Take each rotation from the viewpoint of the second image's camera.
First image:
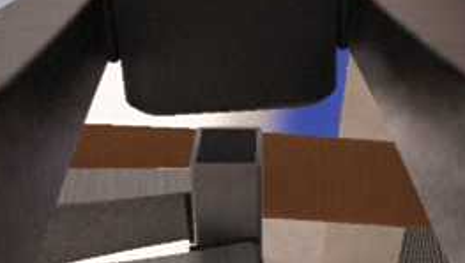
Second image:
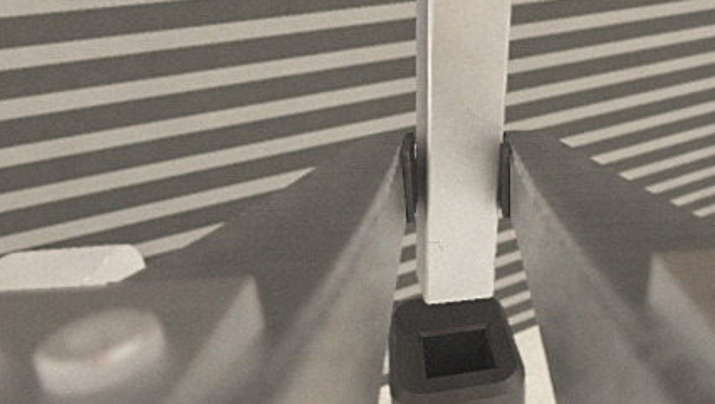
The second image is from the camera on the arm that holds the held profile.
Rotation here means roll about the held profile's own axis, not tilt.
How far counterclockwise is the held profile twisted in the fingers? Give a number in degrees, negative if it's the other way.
+11
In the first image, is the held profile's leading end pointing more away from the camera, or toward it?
toward
